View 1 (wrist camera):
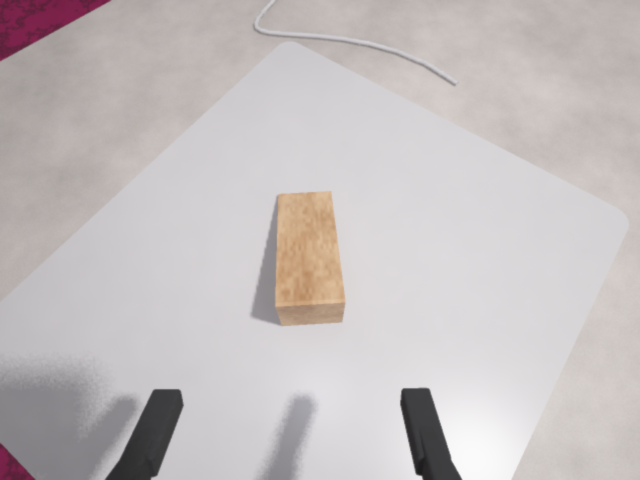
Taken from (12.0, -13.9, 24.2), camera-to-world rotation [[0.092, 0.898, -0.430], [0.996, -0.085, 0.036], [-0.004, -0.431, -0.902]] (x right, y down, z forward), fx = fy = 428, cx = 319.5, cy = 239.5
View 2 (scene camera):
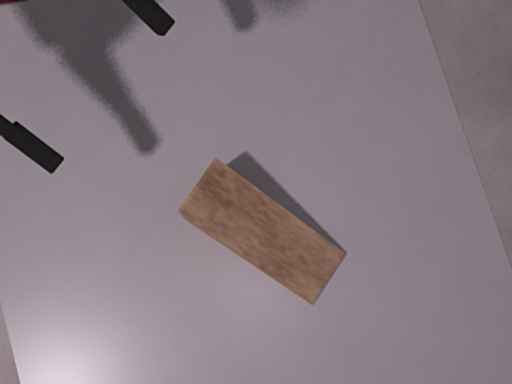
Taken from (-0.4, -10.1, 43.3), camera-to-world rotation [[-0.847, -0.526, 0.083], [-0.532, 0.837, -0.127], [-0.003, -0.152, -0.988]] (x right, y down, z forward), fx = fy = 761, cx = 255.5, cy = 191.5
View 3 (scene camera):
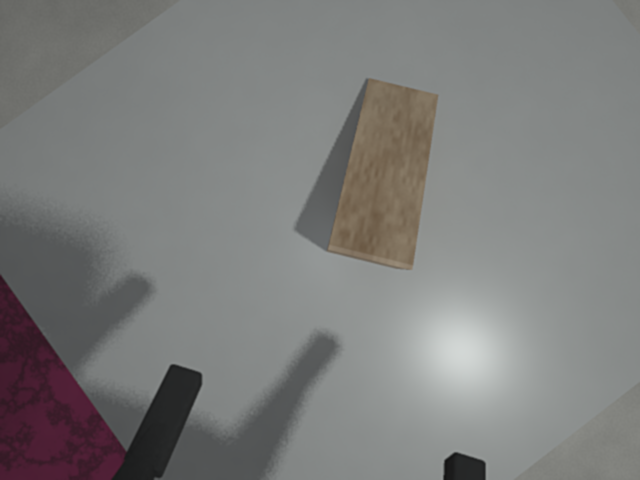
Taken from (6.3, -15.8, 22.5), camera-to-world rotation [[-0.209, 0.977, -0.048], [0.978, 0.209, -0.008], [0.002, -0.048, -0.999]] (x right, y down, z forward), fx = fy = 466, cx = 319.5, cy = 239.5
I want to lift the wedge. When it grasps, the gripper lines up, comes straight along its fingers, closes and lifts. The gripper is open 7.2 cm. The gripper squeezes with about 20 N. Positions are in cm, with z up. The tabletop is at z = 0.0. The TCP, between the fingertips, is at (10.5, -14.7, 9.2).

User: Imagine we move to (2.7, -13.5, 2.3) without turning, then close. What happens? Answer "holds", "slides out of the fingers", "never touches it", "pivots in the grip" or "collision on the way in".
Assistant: holds

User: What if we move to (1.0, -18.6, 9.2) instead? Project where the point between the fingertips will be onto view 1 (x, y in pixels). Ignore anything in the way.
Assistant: (186, 168)

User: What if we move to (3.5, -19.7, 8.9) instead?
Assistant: (157, 226)

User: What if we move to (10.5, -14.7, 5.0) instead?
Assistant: (297, 406)

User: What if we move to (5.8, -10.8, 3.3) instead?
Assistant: (371, 302)

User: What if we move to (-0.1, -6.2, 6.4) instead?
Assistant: (451, 162)

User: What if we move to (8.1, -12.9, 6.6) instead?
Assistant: (337, 335)
